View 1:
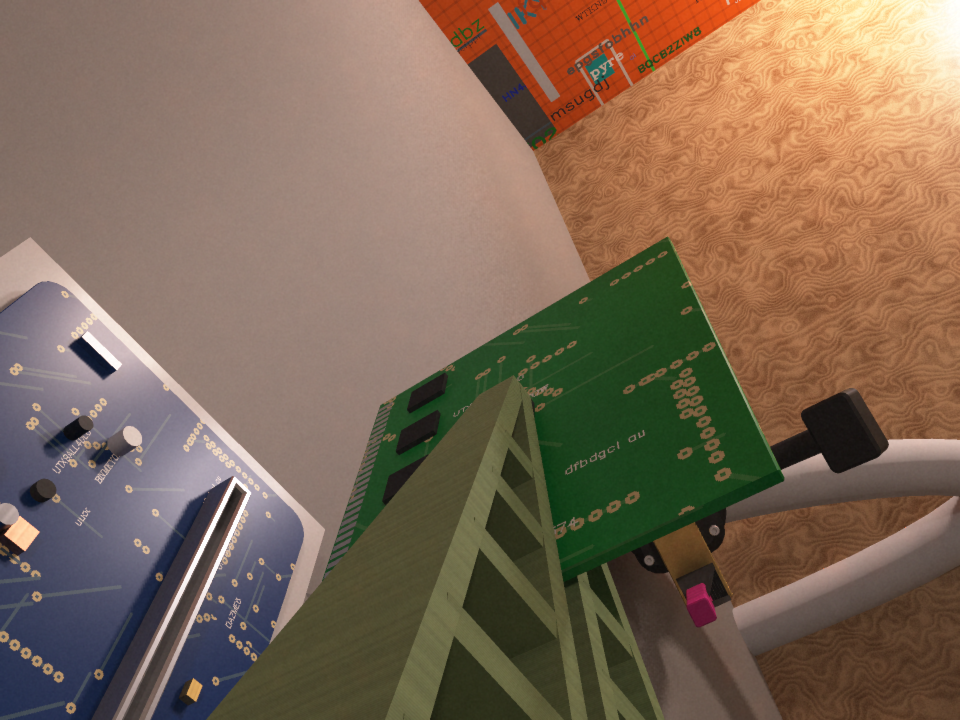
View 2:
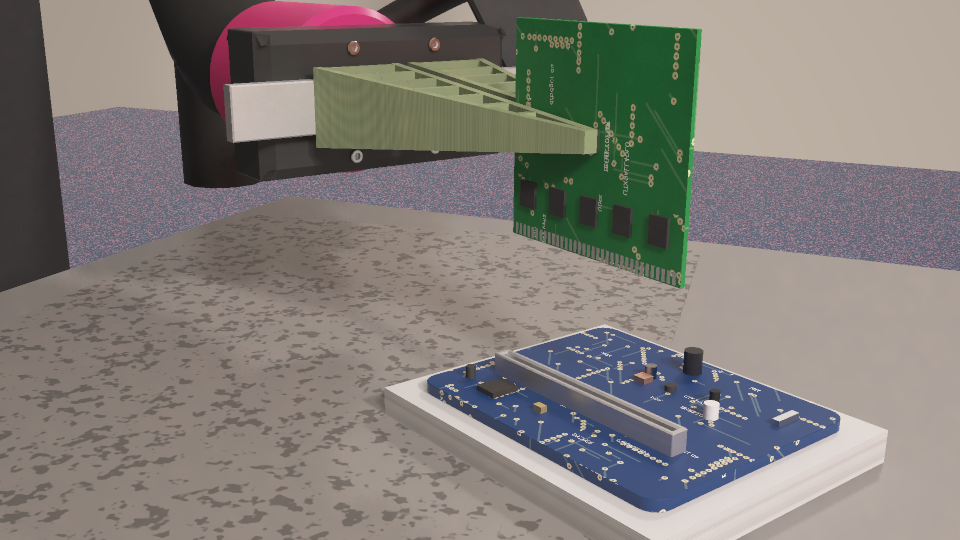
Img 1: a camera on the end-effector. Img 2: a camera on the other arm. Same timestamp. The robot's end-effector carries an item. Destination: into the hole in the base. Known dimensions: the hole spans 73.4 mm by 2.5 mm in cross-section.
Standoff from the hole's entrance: 40.5 mm
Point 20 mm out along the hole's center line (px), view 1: (261, 573)
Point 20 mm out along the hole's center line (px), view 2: (585, 325)
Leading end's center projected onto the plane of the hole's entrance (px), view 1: (175, 611)
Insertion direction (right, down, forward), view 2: [-0.01, 0.96, 0.28]
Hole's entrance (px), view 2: (582, 387)
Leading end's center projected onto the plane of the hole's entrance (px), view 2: (585, 385)
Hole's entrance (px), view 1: (181, 616)
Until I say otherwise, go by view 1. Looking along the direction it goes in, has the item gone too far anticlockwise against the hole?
No
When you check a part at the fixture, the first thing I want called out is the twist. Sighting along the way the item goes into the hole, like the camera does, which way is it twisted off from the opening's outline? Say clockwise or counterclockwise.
clockwise
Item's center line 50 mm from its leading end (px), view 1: (604, 380)
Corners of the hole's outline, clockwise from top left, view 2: (503, 353), (509, 352), (676, 426), (670, 429)
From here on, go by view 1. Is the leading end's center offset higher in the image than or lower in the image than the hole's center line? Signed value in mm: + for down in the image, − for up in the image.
-1.2
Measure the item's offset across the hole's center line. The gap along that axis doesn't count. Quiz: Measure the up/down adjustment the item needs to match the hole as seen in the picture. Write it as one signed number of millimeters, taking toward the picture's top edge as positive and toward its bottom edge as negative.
-1.2 mm
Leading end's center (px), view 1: (345, 520)
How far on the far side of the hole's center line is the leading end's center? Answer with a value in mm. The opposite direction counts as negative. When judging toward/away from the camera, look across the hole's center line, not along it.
-0.9
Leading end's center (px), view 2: (590, 257)
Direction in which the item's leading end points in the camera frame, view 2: [-0.01, 0.96, 0.28]
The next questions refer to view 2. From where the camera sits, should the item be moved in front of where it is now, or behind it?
in front
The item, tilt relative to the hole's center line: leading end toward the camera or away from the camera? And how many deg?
0°
